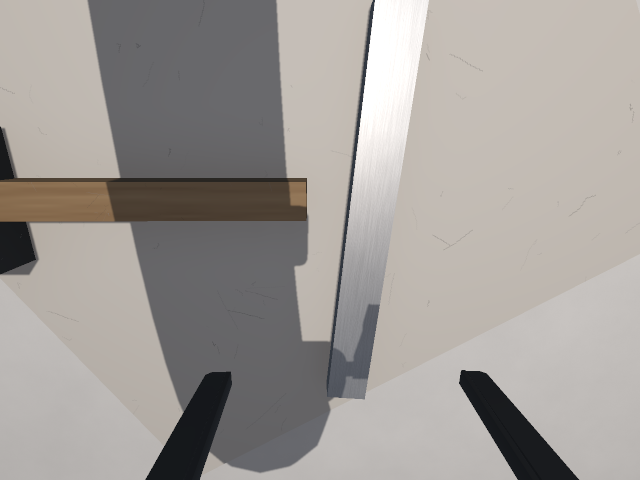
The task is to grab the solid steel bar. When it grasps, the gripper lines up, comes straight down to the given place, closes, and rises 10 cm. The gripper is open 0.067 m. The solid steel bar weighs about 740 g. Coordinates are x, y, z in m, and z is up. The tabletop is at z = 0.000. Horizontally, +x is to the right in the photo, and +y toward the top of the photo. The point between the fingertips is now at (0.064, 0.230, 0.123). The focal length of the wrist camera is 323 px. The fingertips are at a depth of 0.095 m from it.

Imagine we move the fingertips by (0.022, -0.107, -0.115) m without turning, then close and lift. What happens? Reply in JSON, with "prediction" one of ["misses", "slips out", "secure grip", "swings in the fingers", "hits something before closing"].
{"prediction": "swings in the fingers"}

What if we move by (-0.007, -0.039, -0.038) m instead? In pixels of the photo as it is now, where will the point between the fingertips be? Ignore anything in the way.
(320, 391)

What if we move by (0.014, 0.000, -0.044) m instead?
(369, 305)
